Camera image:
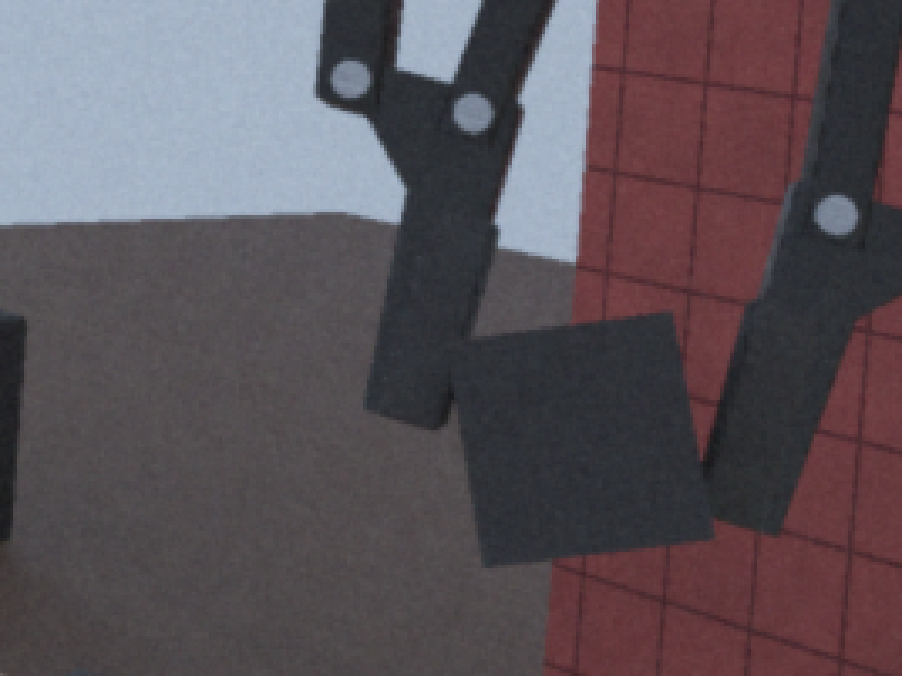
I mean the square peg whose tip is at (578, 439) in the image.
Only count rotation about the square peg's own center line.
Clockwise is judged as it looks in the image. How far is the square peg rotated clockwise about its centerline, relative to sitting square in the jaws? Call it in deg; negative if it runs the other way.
-25
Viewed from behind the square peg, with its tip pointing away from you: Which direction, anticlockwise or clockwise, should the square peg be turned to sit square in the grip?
Anticlockwise
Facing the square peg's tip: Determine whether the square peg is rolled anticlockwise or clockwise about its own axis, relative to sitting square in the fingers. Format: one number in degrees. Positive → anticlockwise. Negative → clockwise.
+25
